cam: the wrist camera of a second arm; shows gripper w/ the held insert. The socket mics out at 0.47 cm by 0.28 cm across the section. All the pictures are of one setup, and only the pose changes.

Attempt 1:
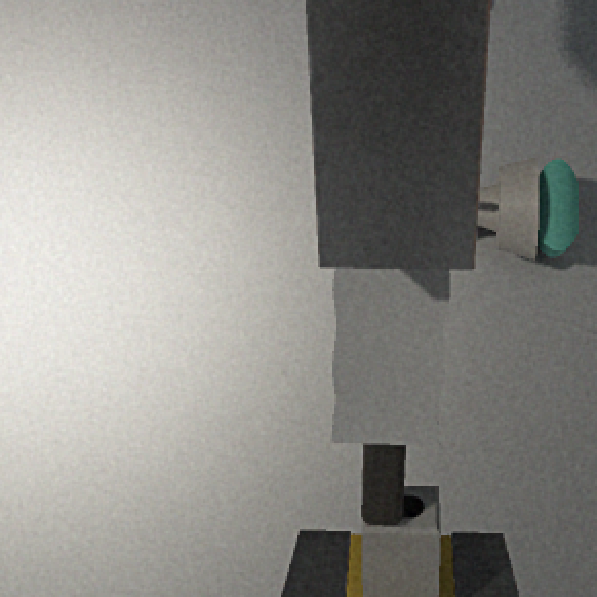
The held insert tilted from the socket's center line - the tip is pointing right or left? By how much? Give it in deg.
2° left
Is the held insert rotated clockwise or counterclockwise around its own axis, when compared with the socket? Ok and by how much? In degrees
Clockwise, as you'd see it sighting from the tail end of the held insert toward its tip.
0°
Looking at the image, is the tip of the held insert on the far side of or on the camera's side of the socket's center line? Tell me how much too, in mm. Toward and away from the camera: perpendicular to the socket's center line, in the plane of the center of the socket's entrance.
2.0 mm to the camera's side
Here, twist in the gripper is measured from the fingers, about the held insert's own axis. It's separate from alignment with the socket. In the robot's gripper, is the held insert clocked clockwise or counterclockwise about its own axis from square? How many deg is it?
0°
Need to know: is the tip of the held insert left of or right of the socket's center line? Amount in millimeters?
1.9 mm left
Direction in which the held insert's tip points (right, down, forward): [-0.03, 0.91, 0.42]

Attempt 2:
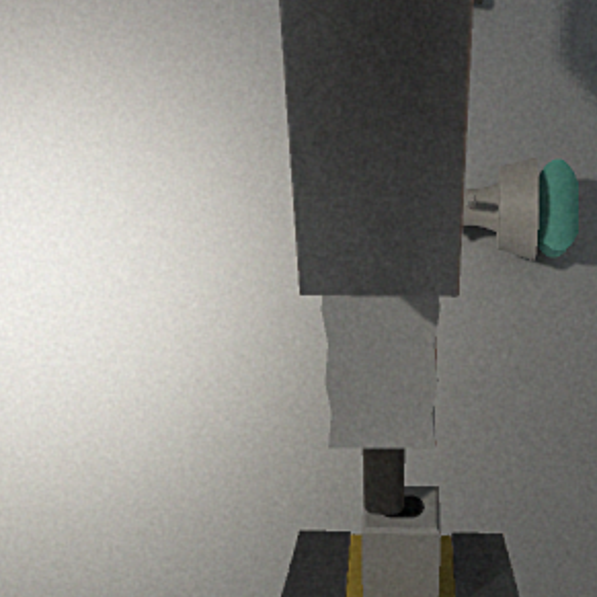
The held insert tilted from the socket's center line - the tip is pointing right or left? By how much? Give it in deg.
0°
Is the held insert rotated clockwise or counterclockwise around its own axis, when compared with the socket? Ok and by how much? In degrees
0°
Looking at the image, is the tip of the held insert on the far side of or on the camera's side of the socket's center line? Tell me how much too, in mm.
0.1 mm to the camera's side
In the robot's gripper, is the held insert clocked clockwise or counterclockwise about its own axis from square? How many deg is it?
0°
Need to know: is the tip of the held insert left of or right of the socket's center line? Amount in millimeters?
1.7 mm left
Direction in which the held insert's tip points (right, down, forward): [0.00, 0.86, 0.51]
